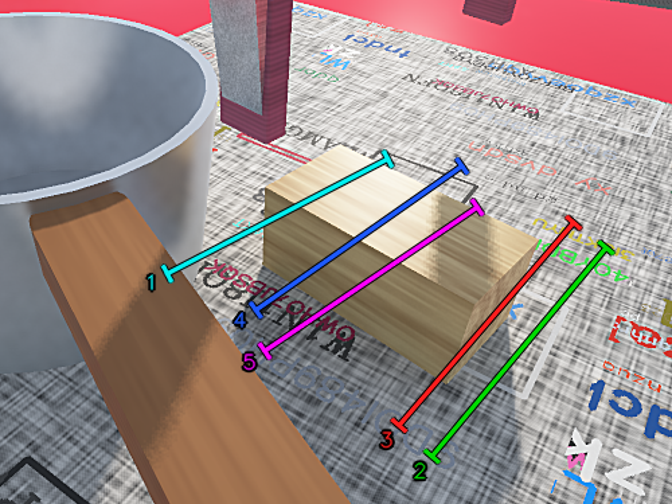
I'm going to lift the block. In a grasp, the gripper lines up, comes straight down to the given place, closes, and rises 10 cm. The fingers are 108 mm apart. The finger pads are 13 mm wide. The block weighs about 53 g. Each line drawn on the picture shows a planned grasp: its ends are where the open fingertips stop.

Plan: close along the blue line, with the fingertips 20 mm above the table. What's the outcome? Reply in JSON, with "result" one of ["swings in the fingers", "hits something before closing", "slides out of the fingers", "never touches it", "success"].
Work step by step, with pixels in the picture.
Open fingertips: [255, 310] and [462, 166]
Way in: clear.
The fingers overlap it by 12 mm from their tips.
Width at the pads: 37 mm
Once gripped, the pads press on it head-on.
Weight: about 53 g
Center of mass: [388, 253], 8 mm horizontally from the middle of where it's gripped
The pads can hold that.
Answer: {"result": "success"}
